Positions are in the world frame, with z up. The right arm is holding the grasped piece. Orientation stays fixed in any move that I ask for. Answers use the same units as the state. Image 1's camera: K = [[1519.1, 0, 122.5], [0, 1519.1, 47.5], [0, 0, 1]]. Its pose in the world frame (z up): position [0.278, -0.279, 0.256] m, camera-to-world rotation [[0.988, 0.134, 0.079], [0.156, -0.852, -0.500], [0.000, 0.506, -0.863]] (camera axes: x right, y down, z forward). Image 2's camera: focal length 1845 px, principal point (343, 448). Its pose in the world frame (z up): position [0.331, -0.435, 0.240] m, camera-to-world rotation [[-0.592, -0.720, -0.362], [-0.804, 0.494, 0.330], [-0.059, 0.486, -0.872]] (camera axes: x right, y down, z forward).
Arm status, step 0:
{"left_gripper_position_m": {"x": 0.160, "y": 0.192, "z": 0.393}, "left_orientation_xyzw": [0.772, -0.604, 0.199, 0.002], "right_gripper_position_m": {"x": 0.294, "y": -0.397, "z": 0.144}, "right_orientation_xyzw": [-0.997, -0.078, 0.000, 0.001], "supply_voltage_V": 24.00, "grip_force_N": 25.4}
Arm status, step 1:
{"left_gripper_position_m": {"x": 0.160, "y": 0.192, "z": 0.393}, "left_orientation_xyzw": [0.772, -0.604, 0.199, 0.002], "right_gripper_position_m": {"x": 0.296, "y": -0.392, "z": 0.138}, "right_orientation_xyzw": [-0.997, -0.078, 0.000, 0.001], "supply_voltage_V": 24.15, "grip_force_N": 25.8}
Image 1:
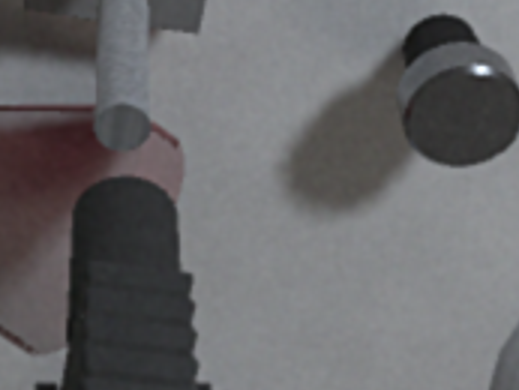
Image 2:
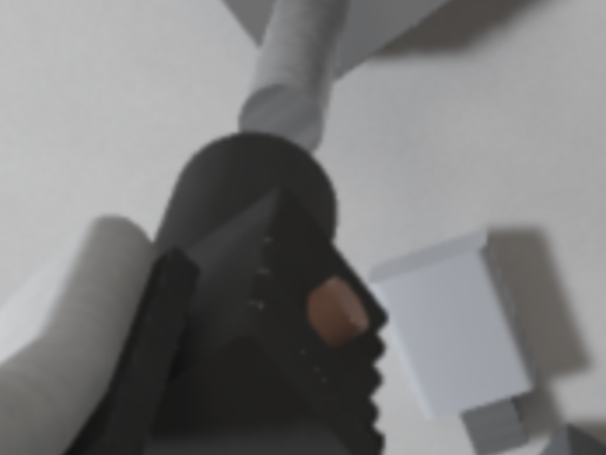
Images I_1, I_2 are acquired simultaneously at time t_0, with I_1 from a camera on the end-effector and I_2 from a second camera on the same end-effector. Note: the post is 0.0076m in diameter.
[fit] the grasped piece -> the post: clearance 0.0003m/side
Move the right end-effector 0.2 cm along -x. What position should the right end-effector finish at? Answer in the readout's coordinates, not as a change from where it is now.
{"x": 0.294, "y": -0.392, "z": 0.138}

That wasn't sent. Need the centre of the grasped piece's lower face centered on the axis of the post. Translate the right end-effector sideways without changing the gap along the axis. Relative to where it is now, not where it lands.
{"x": 0.000, "y": 0.000, "z": 0.000}

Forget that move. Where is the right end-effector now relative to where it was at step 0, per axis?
{"x": 0.002, "y": 0.005, "z": -0.006}
